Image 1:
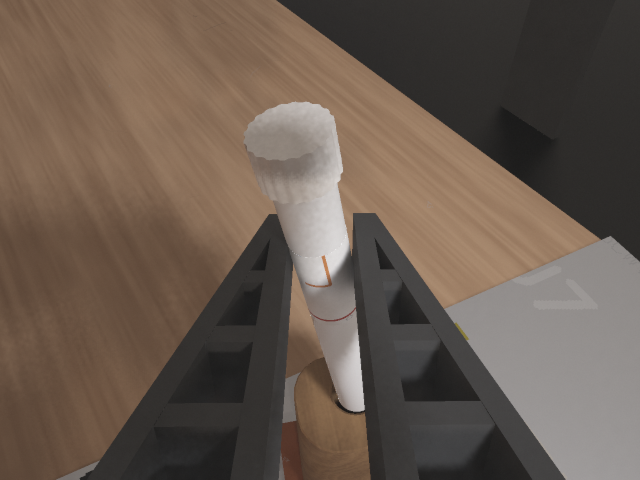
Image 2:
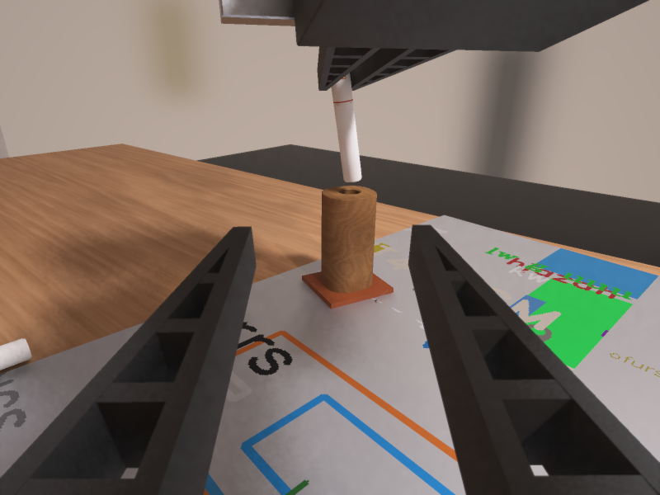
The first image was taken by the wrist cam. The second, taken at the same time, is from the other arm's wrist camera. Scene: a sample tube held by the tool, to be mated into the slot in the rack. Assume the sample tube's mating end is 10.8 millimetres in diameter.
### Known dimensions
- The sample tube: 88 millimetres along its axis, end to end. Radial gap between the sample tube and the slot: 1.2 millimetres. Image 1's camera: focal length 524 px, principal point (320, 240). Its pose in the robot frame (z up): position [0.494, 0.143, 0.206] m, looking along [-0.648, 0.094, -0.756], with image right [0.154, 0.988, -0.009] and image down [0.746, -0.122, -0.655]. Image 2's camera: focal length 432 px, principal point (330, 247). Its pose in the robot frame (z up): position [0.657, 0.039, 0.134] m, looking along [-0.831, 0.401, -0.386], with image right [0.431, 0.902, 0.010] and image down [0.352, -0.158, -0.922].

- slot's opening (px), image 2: (349, 191)
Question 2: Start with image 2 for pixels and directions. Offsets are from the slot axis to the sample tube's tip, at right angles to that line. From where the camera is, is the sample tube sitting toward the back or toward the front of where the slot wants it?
front
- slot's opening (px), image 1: (354, 390)
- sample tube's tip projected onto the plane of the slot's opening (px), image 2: (352, 193)
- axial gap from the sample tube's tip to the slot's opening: 8.1 mm
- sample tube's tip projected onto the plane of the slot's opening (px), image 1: (356, 406)
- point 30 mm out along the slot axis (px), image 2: (350, 141)
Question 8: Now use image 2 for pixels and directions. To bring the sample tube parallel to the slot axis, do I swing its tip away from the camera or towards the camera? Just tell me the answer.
towards
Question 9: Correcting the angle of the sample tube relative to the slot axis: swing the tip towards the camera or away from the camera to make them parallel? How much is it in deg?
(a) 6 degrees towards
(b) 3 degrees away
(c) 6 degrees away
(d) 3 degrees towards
d
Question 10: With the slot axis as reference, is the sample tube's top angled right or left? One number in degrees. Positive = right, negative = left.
-9
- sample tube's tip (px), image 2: (352, 179)
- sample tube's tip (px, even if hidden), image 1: (357, 393)
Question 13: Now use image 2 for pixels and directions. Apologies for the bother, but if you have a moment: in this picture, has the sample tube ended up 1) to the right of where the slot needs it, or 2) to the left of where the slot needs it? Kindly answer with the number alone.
1
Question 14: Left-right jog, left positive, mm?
1.9 mm
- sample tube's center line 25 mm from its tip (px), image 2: (347, 137)
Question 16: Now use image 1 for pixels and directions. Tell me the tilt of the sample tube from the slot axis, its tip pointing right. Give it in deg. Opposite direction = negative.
9
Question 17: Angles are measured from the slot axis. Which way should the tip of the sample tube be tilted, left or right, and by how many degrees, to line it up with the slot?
Left, 9 degrees
